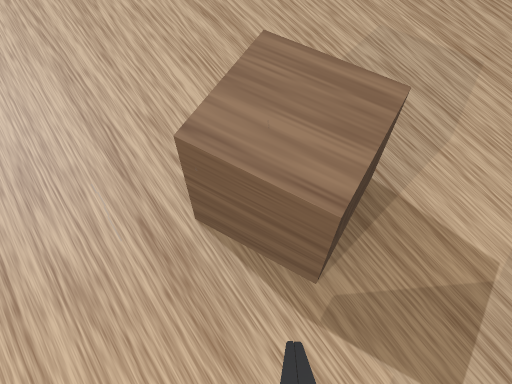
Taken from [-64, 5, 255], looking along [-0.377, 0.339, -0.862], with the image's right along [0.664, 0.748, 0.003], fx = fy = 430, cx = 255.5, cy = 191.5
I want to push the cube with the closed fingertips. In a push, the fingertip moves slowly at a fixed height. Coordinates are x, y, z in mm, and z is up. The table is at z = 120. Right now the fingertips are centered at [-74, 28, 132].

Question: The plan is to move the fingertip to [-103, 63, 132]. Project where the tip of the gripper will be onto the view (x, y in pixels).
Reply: [307, 204]

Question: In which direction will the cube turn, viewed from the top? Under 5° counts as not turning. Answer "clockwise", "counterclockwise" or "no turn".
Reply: counterclockwise
